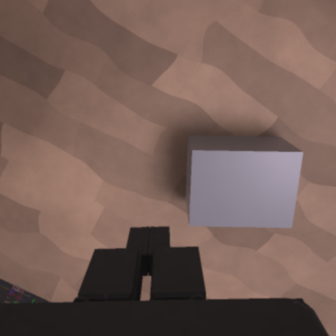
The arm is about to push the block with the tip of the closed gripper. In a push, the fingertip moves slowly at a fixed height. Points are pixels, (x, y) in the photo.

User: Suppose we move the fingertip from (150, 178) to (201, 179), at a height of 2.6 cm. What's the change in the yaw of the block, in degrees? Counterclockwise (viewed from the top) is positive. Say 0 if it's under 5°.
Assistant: 0
